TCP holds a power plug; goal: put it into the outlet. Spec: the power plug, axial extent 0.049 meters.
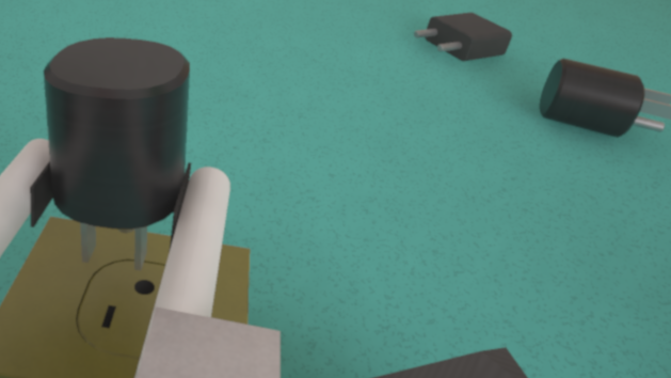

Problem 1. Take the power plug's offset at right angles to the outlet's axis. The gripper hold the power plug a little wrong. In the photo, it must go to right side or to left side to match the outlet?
Right side
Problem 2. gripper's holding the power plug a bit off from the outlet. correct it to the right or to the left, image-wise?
to the right
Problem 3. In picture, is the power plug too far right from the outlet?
No
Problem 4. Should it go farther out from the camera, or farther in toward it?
Farther in toward the camera, 9.1 mm.
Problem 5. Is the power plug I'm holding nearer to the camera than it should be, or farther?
It's farther than it should be.
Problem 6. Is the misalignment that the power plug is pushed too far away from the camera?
Yes
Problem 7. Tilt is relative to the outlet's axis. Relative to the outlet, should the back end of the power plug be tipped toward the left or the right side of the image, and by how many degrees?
Toward the right side, 3 degrees
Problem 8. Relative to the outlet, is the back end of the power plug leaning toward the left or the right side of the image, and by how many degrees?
Toward the left side, 3 degrees
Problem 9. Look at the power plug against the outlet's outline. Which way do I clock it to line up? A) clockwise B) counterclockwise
B
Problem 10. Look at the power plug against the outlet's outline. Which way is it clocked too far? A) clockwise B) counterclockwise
A
